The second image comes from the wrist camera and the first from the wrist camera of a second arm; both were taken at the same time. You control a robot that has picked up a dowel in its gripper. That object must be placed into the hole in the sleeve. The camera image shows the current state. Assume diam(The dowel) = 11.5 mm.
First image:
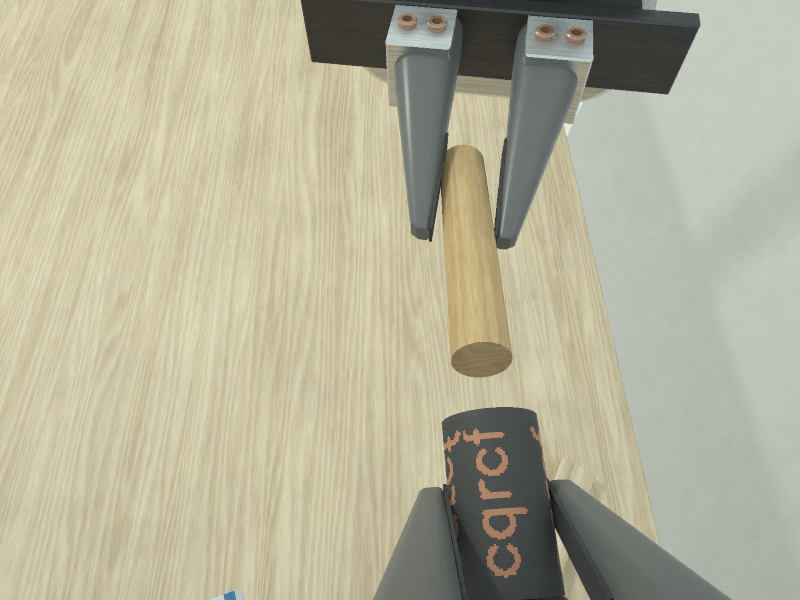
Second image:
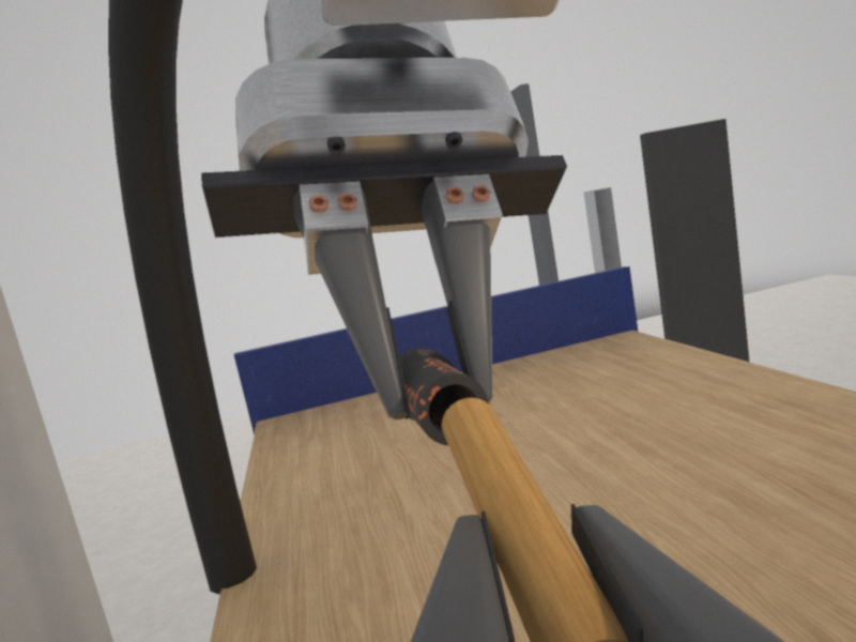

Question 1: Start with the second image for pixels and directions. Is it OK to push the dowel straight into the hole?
No. Swing the dowel's back end 15° up in the image, pivoting on its leading end. Then guide it straight in.
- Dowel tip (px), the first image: [481, 360]
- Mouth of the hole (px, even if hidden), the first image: [488, 420]
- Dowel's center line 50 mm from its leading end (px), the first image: [464, 193]
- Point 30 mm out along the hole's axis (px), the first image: [471, 273]
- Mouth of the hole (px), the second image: [454, 410]
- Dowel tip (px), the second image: [468, 422]
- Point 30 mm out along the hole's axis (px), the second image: [497, 445]
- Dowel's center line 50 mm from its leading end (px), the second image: [558, 600]
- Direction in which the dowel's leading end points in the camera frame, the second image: [-0.19, -0.35, 0.92]
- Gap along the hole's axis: 11.4 mm
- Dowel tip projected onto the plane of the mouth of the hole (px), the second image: [454, 410]
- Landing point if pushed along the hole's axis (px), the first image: [488, 420]
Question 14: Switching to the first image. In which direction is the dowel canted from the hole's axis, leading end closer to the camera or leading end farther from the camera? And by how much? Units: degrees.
Closer, 16°
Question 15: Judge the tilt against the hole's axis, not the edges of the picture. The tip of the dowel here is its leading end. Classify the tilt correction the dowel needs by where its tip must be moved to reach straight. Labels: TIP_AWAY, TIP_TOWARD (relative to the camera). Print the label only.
TIP_AWAY
